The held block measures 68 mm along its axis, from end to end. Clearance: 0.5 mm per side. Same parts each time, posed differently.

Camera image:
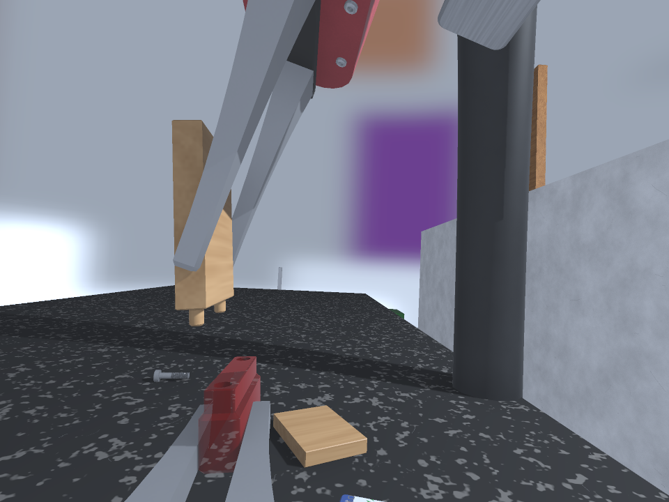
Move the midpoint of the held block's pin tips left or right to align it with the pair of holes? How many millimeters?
right, 8.6 mm

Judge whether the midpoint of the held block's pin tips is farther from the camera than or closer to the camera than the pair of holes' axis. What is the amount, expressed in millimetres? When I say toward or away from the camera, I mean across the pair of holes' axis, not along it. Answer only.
farther, 10.5 mm

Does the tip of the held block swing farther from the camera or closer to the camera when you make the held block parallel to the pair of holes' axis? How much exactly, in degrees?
closer, 1 deg

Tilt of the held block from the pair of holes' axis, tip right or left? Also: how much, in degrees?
right, 1 deg

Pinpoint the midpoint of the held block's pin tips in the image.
(209, 318)

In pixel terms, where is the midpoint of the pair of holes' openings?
(234, 370)

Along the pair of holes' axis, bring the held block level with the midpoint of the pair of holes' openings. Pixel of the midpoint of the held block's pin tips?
(209, 365)

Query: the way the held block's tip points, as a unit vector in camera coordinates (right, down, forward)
[0.03, 1.00, -0.03]

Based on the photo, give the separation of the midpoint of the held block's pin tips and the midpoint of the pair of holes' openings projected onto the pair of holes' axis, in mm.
17.7 mm

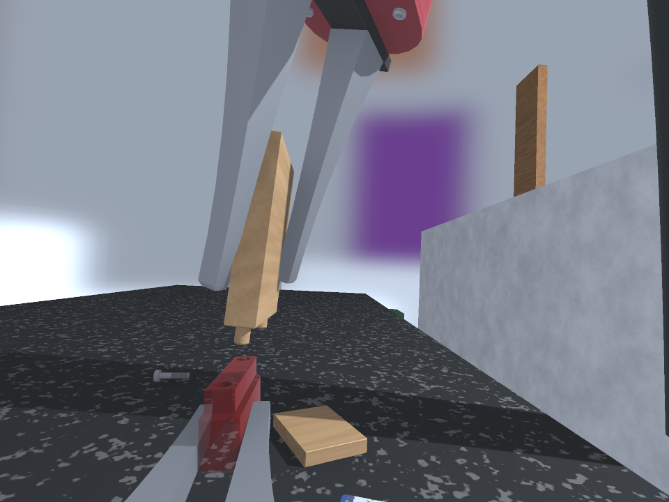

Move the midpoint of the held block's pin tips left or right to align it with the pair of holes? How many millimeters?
left, 6.3 mm

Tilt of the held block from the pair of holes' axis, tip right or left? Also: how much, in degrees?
left, 8 deg

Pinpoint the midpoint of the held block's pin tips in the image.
(252, 334)

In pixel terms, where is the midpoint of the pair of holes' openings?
(234, 370)

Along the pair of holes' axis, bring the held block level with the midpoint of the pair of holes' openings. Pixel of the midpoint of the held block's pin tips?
(252, 369)

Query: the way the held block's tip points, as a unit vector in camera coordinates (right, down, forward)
[-0.12, 0.99, -0.07]

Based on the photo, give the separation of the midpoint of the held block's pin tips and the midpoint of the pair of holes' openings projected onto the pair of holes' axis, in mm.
12.2 mm

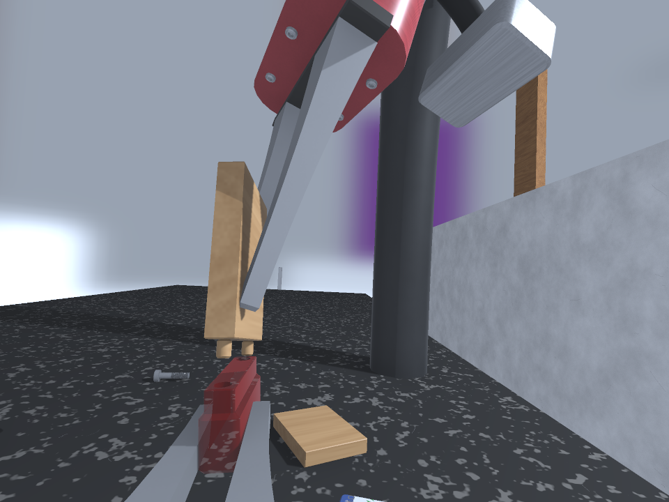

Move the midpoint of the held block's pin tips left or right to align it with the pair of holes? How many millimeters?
left, 0.8 mm

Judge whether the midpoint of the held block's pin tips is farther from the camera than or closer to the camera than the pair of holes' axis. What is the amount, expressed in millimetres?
farther, 3.6 mm

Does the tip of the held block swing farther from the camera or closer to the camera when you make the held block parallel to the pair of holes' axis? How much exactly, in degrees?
farther, 11 deg

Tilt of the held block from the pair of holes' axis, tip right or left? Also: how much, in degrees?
left, 4 deg

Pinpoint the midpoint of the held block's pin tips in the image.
(236, 356)

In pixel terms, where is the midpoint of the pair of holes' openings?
(234, 370)

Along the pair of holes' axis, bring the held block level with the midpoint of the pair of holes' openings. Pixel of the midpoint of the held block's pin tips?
(236, 367)

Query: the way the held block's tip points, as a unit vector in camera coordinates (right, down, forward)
[0.01, 0.97, -0.26]

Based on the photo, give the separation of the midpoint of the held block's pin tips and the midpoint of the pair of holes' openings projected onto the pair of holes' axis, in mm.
3.8 mm

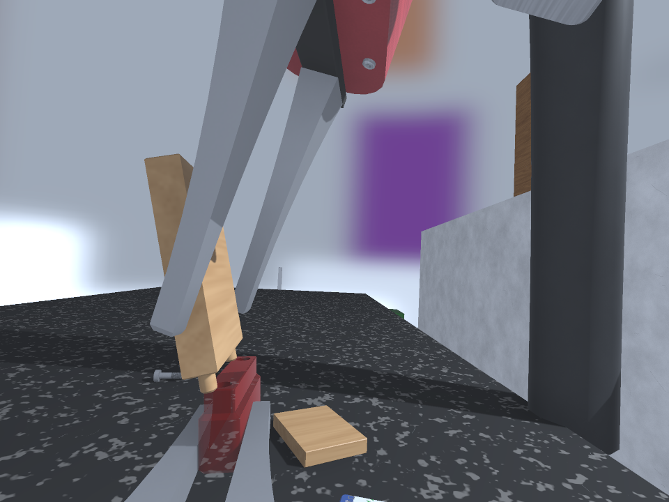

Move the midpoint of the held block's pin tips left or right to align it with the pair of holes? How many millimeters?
right, 4.3 mm

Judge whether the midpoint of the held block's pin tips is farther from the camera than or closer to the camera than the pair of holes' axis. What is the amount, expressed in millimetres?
closer, 7.4 mm

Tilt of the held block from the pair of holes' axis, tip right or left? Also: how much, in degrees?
right, 9 deg

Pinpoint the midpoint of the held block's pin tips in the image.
(221, 373)

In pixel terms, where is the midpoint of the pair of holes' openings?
(234, 370)

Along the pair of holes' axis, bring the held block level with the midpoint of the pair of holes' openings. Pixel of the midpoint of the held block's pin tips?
(221, 377)

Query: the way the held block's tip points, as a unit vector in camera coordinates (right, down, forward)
[0.18, 0.98, -0.02]

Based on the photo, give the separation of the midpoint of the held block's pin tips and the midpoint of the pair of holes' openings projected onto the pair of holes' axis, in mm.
1.1 mm

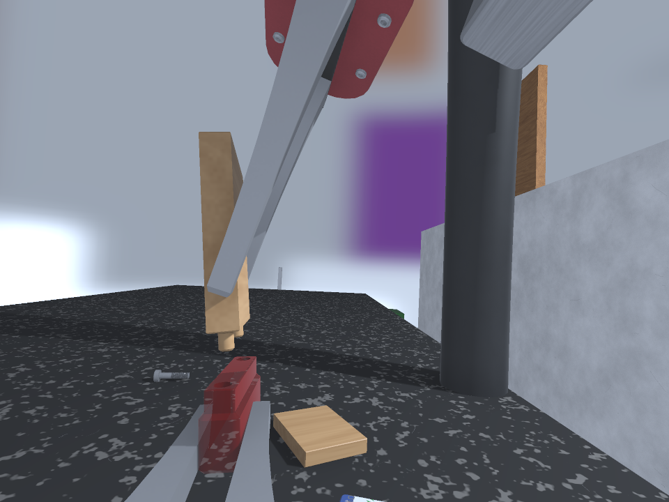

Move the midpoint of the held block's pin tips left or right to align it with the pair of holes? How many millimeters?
right, 0.5 mm

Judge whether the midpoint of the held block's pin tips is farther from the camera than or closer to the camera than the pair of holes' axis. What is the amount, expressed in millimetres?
closer, 2.2 mm

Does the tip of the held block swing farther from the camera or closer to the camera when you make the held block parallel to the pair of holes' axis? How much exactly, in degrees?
farther, 3 deg

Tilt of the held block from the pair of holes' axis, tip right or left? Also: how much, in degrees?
right, 2 deg

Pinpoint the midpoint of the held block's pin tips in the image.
(232, 342)

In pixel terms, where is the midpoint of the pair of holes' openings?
(234, 370)

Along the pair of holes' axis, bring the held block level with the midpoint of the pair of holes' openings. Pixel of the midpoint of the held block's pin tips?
(232, 371)

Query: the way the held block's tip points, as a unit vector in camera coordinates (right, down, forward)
[0.07, 0.99, -0.10]

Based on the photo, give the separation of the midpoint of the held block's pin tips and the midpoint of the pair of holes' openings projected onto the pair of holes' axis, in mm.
10.1 mm

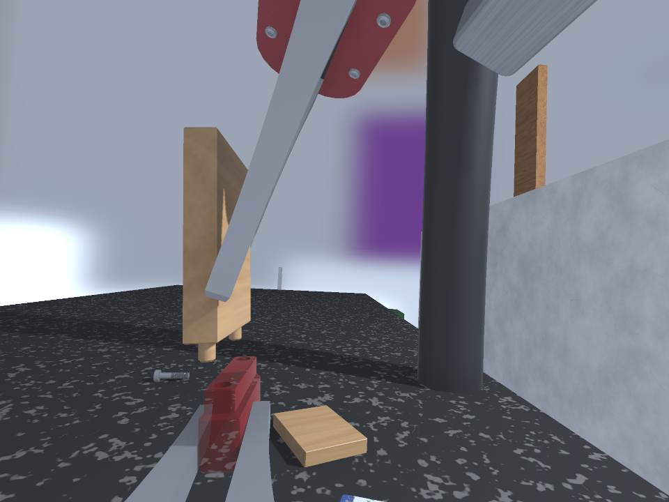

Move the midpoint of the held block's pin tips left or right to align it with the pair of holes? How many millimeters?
right, 3.8 mm

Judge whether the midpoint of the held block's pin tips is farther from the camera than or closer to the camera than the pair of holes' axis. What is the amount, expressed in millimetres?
closer, 6.5 mm

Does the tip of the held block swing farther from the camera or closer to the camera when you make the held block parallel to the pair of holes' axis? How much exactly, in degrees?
0 deg

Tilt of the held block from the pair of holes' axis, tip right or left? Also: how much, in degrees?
0 deg

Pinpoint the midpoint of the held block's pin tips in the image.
(223, 348)

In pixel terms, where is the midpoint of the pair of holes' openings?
(234, 370)

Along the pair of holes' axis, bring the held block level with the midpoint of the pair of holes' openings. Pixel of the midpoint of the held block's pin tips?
(223, 376)

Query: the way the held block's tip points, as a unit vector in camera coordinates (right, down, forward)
[0.02, 1.00, -0.06]

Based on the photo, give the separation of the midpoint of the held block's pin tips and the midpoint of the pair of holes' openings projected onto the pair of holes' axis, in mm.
9.1 mm

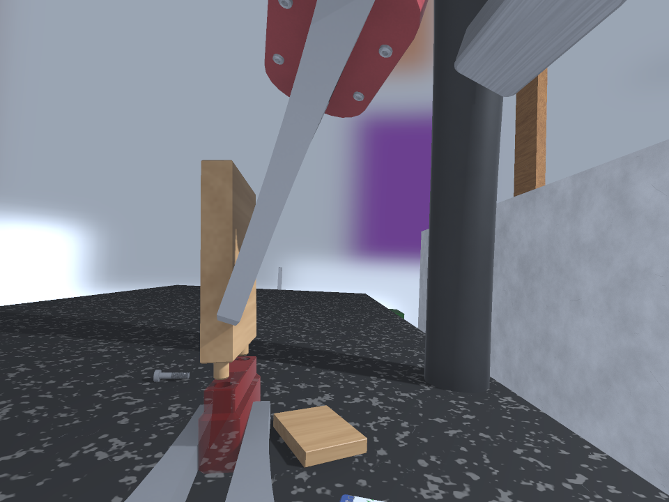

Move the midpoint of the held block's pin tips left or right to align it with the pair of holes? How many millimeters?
right, 0.4 mm

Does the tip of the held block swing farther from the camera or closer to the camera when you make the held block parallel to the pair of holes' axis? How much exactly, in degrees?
farther, 1 deg

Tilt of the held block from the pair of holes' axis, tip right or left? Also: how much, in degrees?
0 deg

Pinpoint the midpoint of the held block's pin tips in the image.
(233, 365)

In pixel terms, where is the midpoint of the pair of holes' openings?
(234, 370)

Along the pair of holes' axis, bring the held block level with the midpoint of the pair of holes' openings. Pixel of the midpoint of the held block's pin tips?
(233, 370)

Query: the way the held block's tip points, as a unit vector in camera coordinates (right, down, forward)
[0.02, 1.00, -0.07]

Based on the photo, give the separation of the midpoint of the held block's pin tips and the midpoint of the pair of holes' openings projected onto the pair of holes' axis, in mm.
1.8 mm
